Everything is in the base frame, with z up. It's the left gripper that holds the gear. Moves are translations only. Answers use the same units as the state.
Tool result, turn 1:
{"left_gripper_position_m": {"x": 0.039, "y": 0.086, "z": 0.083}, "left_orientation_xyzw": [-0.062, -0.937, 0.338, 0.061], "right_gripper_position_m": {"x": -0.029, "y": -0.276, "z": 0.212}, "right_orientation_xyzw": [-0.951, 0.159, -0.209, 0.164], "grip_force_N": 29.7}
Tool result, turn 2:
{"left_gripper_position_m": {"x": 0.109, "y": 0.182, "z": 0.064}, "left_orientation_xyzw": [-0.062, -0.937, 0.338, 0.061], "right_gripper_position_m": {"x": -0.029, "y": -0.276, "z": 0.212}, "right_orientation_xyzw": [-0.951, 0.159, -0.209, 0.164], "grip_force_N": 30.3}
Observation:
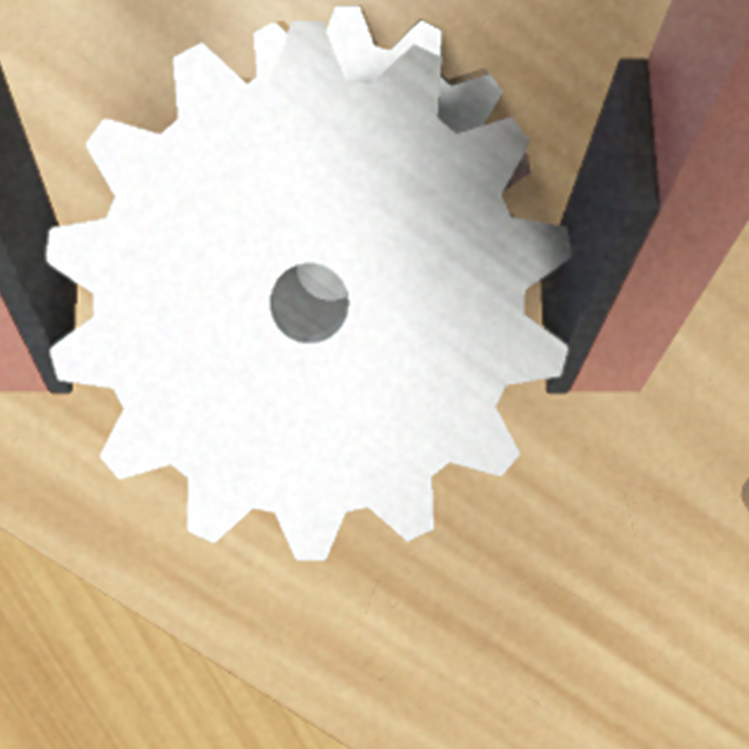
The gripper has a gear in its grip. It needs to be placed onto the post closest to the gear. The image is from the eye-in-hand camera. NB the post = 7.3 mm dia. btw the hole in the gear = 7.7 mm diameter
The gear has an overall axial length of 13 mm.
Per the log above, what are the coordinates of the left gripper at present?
{"x": 0.109, "y": 0.182, "z": 0.064}
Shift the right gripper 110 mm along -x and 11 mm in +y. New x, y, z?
{"x": -0.139, "y": -0.265, "z": 0.212}
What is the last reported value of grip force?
30.3 N
